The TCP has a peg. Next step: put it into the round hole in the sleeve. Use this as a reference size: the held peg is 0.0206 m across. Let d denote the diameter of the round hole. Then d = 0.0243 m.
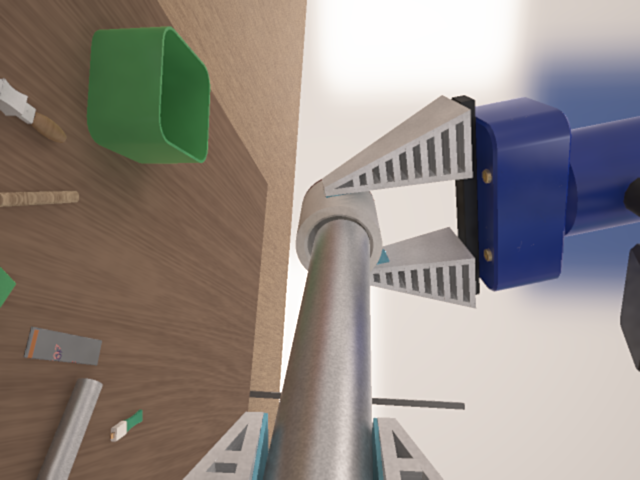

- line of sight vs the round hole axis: 27 deg
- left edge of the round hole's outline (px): (307, 246)
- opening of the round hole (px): (338, 246)
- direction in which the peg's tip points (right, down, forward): [0.08, -0.44, 0.89]
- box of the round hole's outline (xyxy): [307, 217, 370, 273]
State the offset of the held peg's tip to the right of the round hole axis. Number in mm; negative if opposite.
1.2
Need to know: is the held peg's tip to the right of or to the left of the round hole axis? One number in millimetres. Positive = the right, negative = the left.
1.2
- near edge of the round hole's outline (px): (338, 217)
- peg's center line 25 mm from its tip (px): (338, 281)
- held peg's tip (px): (341, 244)
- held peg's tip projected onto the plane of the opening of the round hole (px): (341, 237)
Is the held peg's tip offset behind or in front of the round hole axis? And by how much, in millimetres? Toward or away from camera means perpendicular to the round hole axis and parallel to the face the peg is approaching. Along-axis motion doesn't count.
3.7 mm in front
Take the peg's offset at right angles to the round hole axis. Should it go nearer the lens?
No
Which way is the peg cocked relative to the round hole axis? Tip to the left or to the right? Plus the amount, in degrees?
3 deg right
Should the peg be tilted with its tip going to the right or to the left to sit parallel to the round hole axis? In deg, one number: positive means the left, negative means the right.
3
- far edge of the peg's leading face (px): (342, 268)
